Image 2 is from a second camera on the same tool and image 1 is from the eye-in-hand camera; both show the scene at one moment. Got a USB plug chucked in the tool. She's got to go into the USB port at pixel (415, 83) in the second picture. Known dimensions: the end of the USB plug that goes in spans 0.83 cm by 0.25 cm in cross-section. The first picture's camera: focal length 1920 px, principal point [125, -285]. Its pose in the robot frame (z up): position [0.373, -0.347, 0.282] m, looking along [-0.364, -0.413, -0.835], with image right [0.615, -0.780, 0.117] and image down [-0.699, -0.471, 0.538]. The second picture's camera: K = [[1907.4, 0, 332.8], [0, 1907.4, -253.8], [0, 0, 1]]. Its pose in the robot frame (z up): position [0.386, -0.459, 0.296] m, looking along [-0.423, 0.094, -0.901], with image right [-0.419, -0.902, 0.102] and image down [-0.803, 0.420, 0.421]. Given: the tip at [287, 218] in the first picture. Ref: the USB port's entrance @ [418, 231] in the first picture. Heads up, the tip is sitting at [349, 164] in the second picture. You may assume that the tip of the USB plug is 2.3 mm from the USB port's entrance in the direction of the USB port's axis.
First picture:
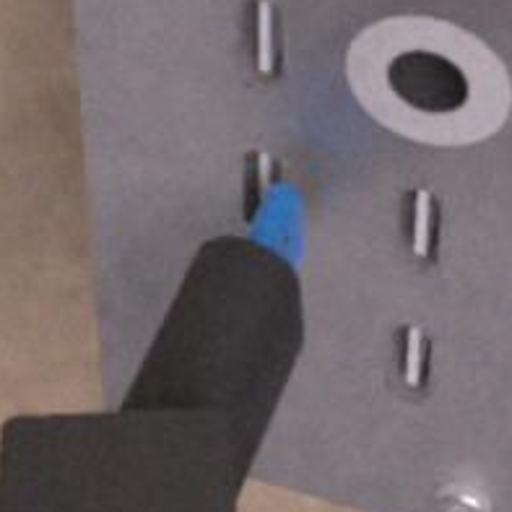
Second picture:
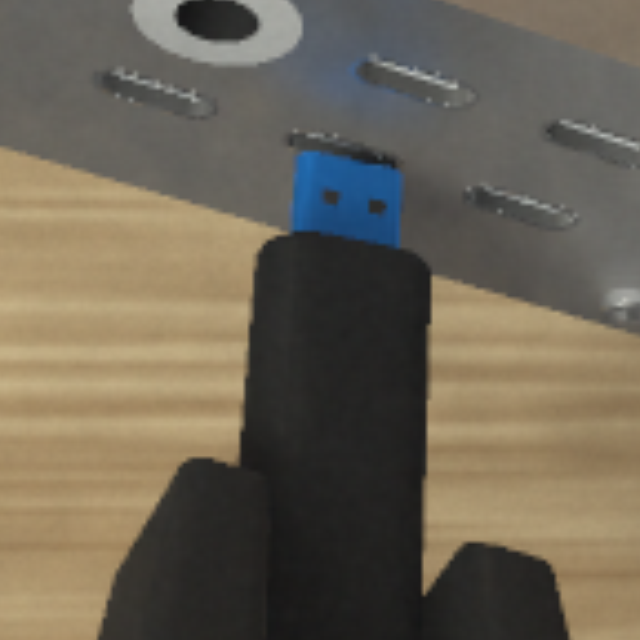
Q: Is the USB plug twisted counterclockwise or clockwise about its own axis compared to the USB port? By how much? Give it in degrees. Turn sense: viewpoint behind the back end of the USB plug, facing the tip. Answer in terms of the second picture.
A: counterclockwise, 2°

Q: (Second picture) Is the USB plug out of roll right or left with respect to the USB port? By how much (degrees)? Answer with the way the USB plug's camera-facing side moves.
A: left, 2°

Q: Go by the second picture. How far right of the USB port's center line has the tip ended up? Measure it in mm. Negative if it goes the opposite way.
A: -4.2

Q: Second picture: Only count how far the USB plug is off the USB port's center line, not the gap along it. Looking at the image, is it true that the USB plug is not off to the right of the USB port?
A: Yes
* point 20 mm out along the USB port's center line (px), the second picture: [392, 357]
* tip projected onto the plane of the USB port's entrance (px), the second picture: [352, 136]

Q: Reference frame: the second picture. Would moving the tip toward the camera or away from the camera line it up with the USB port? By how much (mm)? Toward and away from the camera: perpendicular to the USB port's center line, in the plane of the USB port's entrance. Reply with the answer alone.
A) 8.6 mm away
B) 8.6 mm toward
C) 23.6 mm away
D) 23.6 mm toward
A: B

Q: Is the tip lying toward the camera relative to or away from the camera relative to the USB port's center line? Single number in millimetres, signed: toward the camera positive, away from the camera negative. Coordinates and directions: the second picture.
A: -8.6
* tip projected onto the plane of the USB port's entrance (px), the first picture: [295, 196]

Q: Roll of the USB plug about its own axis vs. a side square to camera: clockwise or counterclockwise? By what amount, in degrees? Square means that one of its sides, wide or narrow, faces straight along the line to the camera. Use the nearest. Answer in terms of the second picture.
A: clockwise, 21°
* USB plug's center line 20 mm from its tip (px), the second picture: [333, 444]

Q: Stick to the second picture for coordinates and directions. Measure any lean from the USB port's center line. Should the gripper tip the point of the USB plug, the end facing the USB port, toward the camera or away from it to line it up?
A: Away from it

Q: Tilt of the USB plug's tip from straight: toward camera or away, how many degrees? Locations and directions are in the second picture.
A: Toward, 5°

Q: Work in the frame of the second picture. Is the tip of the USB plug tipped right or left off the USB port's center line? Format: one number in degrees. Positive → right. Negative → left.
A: -2

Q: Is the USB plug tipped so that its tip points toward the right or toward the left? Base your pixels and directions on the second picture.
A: Its tip points toward the left.
